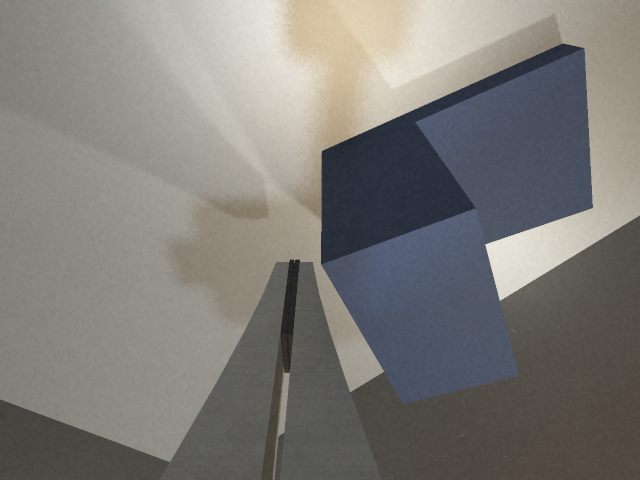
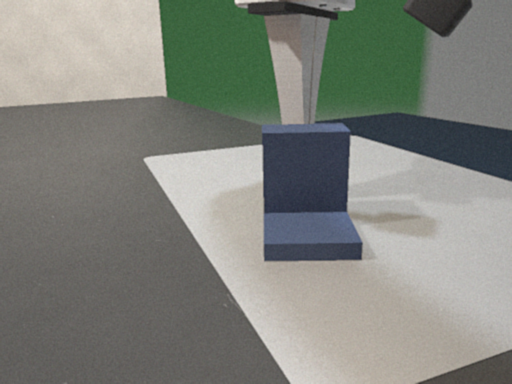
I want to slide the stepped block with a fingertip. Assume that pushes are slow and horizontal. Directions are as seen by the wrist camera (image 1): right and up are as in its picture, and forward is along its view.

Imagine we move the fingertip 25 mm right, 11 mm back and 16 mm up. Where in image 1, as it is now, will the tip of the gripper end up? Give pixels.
[372, 231]

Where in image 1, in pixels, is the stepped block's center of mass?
[427, 227]

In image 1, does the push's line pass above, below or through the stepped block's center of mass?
Above it

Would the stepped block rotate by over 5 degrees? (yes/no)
yes
